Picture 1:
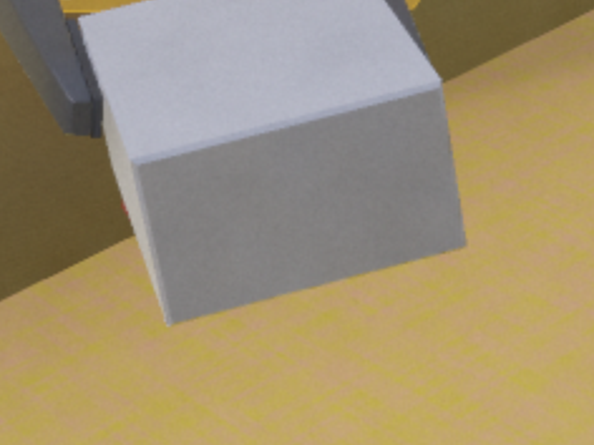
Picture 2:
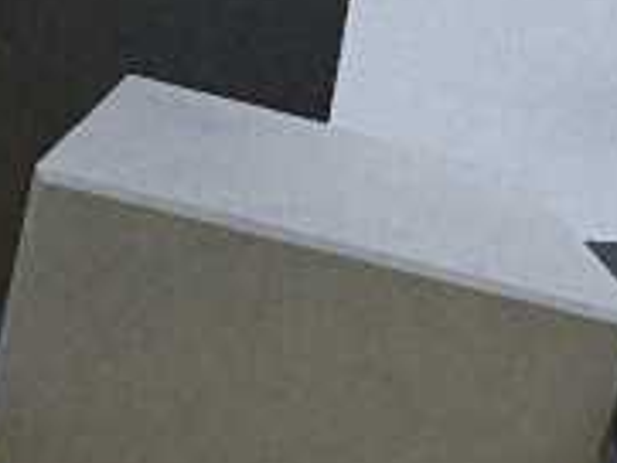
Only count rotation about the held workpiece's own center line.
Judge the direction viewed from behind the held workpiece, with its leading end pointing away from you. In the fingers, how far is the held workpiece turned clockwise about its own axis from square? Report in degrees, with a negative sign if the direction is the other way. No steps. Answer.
15

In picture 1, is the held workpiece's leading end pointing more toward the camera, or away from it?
Toward

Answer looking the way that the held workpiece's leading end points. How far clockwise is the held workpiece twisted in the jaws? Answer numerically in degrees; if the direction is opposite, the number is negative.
15
